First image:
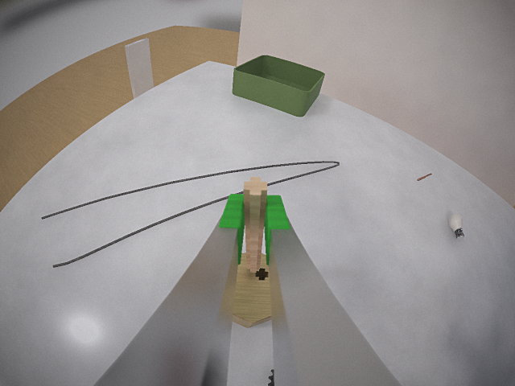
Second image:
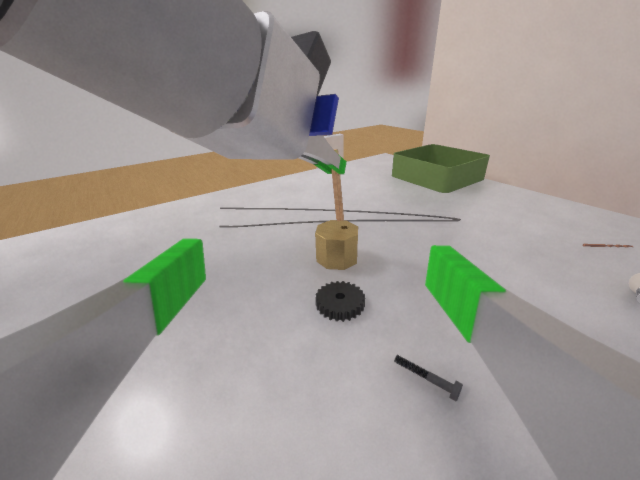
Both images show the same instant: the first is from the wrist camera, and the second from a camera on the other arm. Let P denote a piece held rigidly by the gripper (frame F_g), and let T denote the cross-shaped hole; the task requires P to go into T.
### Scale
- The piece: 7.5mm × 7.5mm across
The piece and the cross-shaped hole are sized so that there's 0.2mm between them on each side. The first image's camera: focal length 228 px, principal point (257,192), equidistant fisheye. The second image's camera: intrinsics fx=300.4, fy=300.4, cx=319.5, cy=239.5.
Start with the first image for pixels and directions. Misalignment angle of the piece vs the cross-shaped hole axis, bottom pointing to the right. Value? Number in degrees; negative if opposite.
5.2
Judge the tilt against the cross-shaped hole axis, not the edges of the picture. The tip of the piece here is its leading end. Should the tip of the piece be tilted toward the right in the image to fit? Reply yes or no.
no
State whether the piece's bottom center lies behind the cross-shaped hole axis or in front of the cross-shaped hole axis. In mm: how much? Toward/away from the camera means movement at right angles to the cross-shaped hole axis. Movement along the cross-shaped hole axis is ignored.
0.3 mm behind
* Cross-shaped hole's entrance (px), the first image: (262,274)
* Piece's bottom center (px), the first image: (253,266)
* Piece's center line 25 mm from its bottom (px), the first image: (253,248)
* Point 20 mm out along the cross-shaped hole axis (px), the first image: (267,262)
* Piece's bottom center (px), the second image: (340,219)
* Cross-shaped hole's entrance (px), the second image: (344,227)
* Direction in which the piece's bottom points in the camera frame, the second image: [0.11, 0.88, 0.45]
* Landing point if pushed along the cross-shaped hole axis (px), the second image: (340,225)
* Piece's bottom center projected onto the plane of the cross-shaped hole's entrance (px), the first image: (252,270)
